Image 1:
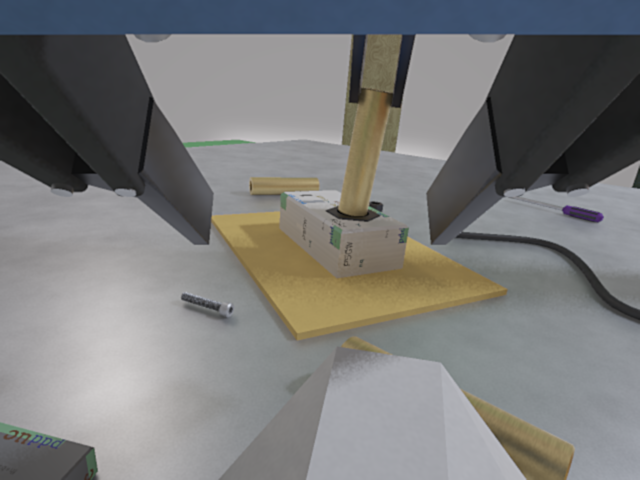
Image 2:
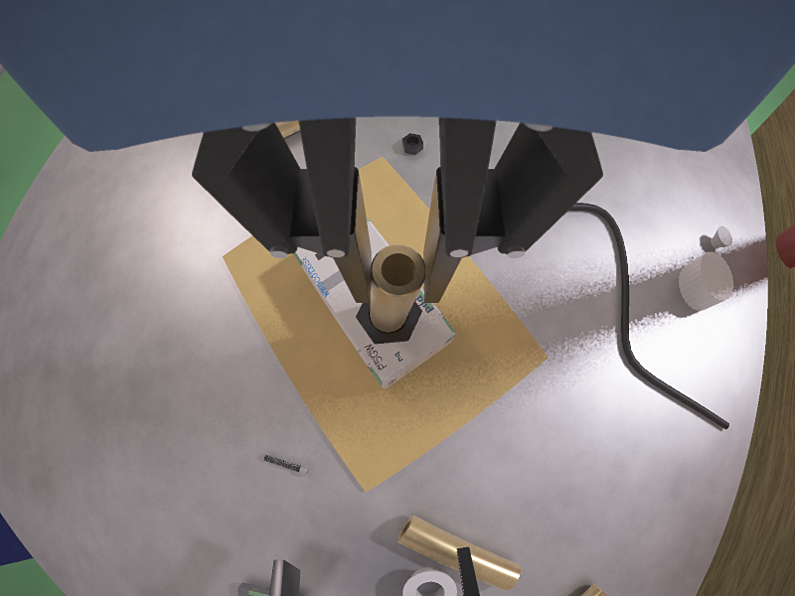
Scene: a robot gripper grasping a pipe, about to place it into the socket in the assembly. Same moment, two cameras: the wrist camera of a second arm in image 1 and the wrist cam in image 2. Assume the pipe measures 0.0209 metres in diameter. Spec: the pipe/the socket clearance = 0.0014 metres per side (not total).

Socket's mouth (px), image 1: (353, 212)
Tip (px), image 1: (352, 210)
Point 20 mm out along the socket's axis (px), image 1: (355, 184)
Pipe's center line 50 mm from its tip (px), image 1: (366, 140)
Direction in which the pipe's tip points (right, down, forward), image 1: [-0.16, 0.90, 0.40]
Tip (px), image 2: (388, 314)
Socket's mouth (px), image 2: (388, 313)
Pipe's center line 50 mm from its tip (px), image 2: (393, 292)
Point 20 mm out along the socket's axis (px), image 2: (387, 304)
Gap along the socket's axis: 1.3 mm
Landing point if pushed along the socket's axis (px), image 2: (388, 315)
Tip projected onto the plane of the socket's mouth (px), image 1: (352, 212)
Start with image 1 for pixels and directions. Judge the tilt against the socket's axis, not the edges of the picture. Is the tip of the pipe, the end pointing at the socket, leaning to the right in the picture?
No
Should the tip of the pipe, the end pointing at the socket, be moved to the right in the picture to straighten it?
Yes
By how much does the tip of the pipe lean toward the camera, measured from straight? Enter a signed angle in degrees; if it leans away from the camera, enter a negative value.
-3°
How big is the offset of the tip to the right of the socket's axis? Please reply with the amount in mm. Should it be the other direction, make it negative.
-0.4
